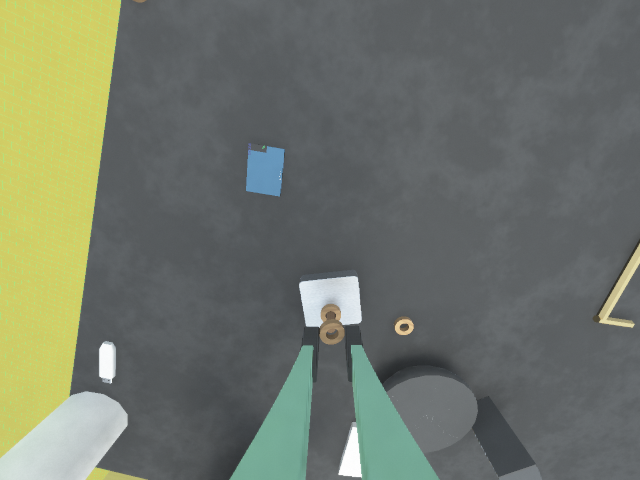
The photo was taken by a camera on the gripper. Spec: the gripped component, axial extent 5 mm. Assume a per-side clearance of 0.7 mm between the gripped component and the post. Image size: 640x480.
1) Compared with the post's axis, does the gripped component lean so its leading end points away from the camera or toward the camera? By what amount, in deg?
0 degrees
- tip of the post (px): (330, 328)
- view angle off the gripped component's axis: 38 degrees
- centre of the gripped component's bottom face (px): (331, 329)
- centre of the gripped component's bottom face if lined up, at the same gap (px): (330, 341)
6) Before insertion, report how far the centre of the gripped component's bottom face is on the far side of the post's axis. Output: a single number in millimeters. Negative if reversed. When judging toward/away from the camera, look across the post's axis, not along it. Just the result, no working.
-9.4
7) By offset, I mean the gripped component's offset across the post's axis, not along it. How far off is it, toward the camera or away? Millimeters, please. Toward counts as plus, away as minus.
+9.4 mm
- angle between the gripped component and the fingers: 7 degrees
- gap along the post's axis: 13.3 mm
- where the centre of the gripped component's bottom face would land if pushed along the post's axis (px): (331, 317)
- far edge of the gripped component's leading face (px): (331, 339)
